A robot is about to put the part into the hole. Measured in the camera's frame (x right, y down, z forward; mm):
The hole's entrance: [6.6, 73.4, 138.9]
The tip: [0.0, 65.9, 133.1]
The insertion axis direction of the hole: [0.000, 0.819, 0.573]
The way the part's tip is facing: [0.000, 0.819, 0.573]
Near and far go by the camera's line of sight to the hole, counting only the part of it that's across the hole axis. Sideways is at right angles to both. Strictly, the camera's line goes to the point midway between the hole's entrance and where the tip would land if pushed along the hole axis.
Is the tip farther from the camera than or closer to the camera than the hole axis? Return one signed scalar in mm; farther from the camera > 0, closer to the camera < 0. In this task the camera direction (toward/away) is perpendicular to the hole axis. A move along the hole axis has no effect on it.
-0.7
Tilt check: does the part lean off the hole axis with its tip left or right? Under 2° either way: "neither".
neither
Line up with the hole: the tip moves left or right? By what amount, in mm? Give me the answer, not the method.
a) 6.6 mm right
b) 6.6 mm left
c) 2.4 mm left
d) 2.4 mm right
a
